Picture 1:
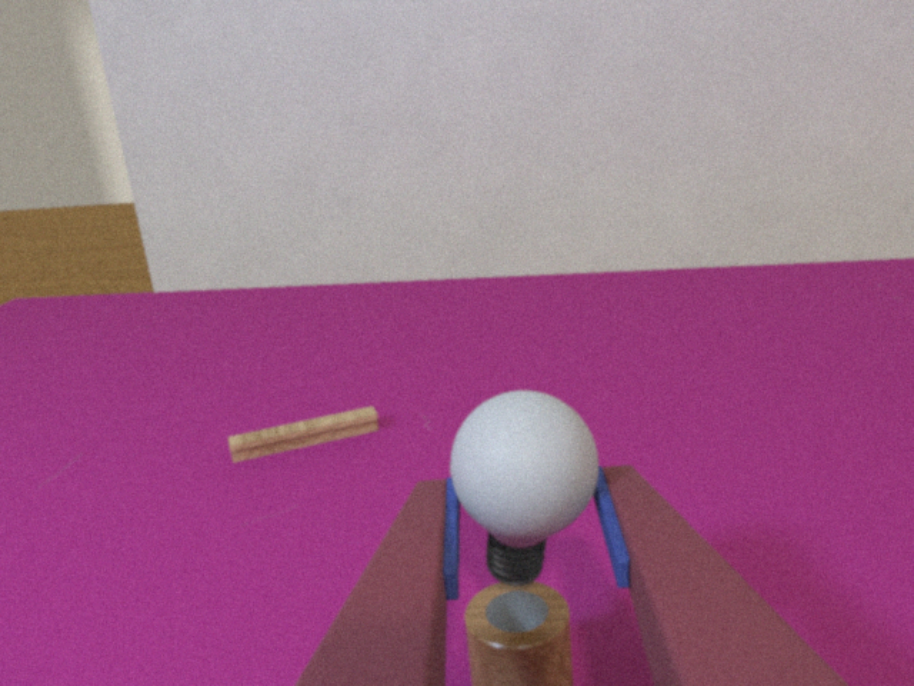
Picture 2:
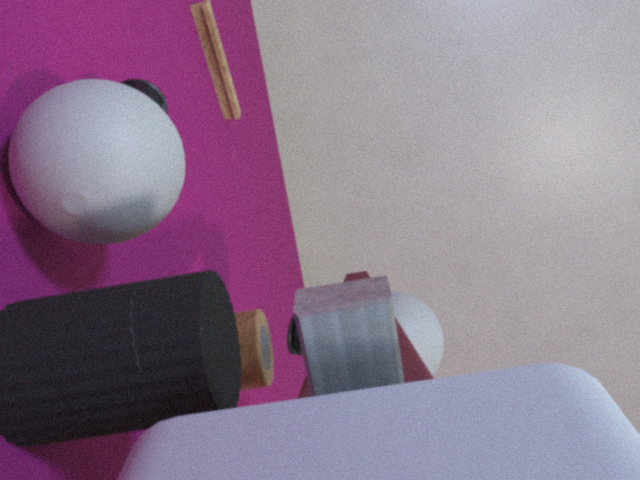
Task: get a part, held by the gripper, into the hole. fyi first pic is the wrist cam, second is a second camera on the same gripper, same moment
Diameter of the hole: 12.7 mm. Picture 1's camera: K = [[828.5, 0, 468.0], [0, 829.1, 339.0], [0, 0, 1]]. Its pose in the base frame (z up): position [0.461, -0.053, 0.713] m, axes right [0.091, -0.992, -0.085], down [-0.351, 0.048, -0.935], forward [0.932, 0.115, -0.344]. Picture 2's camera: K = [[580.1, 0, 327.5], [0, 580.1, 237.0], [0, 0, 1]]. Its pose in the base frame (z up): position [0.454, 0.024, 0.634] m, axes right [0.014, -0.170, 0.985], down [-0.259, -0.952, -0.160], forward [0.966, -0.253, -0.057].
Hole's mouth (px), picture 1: [516, 611]
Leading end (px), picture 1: [514, 564]
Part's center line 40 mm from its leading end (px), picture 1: [529, 413]
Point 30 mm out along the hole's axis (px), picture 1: [506, 480]
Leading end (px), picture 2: [293, 333]
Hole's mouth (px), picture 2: [265, 346]
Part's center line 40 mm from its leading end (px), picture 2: [438, 346]
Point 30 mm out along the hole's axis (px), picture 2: [374, 330]
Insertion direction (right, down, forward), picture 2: [-0.99, 0.16, 0.06]
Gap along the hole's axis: 7.3 mm
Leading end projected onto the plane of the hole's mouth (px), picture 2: [267, 337]
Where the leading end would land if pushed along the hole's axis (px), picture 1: [516, 593]
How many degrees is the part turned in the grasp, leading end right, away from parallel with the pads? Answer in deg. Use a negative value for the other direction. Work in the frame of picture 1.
-7
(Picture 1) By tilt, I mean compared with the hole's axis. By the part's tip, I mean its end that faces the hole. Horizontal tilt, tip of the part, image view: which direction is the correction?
Right
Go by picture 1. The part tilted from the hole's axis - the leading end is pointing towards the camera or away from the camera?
Away
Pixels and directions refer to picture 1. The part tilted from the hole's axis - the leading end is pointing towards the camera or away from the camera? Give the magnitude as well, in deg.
Away, 15°
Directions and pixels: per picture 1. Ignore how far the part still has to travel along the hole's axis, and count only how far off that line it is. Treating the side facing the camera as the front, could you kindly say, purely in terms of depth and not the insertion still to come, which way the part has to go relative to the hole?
Toward the front
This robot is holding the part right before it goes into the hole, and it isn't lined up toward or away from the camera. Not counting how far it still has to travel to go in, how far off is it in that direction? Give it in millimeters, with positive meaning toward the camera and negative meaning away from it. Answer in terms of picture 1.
-5.4 mm
